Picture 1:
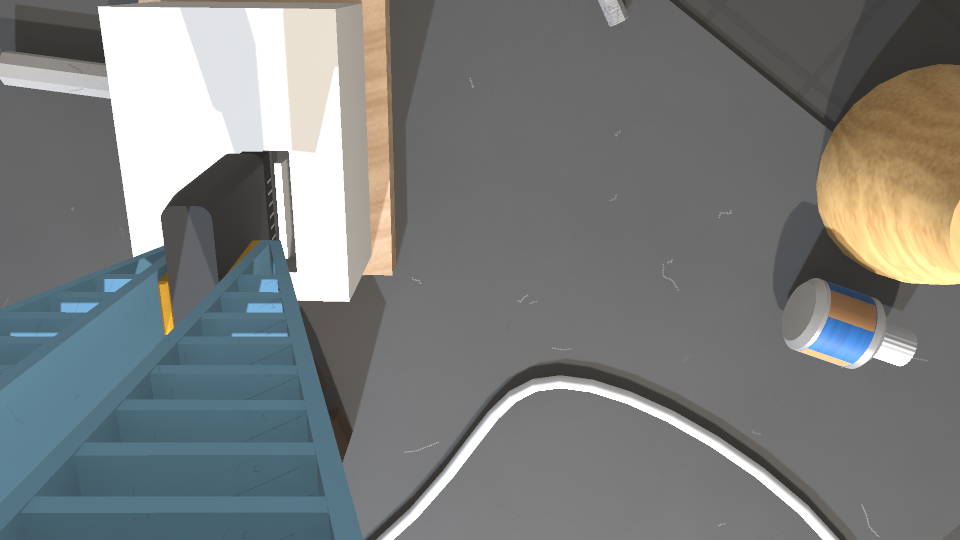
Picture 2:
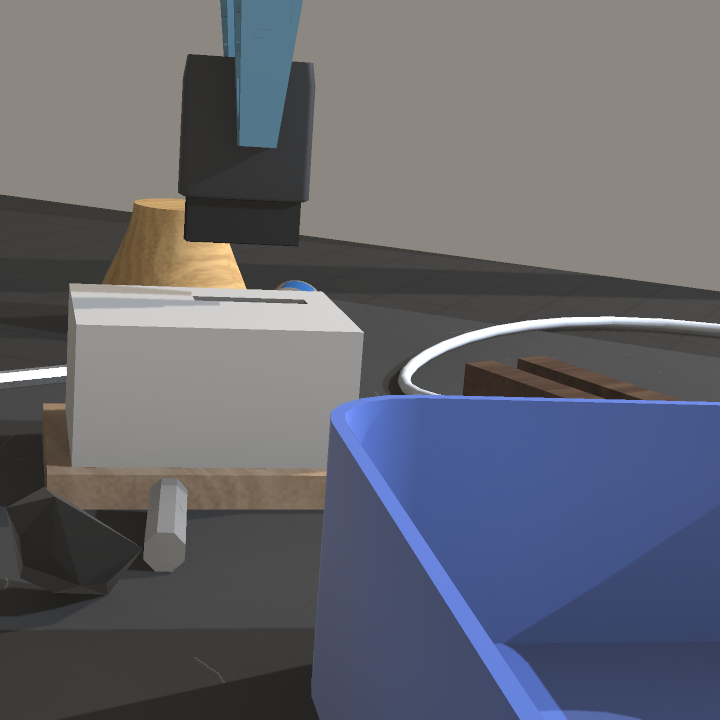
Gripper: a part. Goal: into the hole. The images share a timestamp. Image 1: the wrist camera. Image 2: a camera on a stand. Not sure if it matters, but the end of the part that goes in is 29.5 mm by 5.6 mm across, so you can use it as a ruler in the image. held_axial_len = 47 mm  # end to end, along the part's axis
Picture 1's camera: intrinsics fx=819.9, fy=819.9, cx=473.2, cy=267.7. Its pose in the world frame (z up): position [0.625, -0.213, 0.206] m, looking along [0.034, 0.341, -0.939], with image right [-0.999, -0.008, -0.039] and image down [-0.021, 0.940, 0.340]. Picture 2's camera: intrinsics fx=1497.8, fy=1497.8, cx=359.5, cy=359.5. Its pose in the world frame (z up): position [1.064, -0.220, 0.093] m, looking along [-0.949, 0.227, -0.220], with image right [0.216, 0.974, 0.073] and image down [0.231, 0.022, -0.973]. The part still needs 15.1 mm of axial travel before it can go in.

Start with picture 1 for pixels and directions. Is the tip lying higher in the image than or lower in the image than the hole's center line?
higher
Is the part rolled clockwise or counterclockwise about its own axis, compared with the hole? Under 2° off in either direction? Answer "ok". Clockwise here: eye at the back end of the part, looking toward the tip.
ok
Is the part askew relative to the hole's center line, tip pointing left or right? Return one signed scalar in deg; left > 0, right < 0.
+3
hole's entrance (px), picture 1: (280, 213)
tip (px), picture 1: (261, 217)
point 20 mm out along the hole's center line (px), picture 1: (256, 238)
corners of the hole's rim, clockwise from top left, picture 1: (262, 150), (288, 151), (297, 272), (272, 271)
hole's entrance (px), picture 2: (250, 300)
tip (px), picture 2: (241, 242)
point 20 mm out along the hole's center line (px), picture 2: (254, 224)
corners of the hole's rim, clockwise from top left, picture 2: (192, 296), (304, 299), (308, 304), (195, 300)
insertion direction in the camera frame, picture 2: [-0.07, 0.97, 0.22]
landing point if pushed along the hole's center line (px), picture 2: (237, 299)
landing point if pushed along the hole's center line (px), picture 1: (279, 199)
